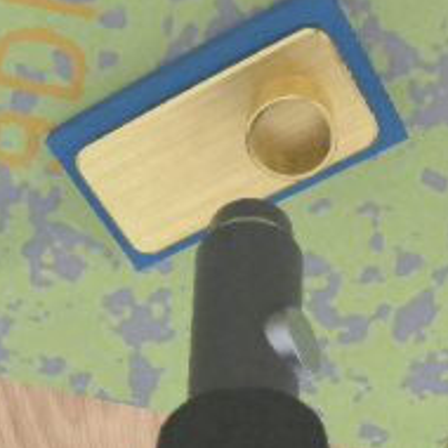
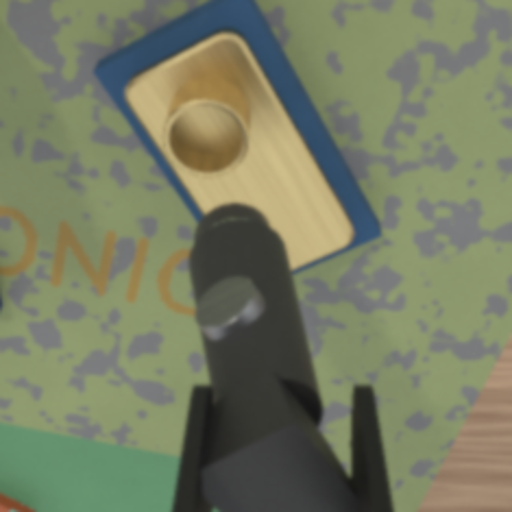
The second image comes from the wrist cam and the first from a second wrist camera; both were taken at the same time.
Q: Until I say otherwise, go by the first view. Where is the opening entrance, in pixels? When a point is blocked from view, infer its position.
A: [291, 139]
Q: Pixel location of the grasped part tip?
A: [250, 229]
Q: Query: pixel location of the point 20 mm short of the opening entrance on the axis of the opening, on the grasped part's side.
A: [295, 186]
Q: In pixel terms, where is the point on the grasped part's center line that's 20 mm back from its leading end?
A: [247, 309]
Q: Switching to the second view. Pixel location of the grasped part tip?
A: [232, 234]
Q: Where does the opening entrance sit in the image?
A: [205, 140]
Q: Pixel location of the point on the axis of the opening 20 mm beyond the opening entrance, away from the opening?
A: [197, 188]
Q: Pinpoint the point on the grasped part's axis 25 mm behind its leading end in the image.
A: [250, 317]
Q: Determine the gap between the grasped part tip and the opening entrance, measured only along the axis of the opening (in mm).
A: 23.7
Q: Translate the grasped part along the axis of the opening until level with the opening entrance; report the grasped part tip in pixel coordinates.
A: [238, 173]
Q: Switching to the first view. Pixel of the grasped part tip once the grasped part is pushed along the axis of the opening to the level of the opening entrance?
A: [251, 170]
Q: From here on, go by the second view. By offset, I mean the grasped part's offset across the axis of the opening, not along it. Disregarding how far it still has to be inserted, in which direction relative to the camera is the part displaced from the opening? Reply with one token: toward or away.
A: away
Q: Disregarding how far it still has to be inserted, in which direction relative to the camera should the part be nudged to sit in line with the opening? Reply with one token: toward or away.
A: toward
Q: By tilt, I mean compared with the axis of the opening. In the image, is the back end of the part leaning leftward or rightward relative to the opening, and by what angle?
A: Rightward, 10°
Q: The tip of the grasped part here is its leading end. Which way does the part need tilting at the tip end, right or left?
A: Right
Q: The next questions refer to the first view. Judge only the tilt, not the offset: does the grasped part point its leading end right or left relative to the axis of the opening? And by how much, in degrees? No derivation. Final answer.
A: 1° right
